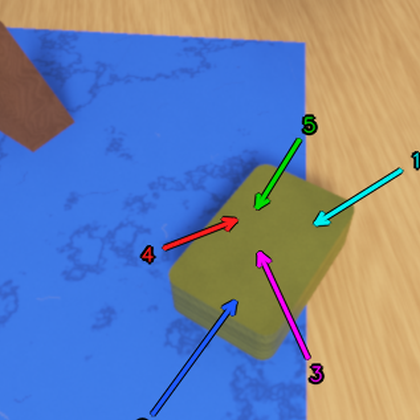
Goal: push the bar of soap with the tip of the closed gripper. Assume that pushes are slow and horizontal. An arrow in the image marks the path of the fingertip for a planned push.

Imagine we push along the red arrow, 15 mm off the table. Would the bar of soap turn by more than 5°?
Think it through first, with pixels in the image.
The push goes from (164, 247) to (235, 220).
In the image, it goes mostly right.
The center of mass is at (264, 255).
The push's line passes above the center of mass.
Pushing right, above the center of mass, turns it clockwise.
Answer: Yes
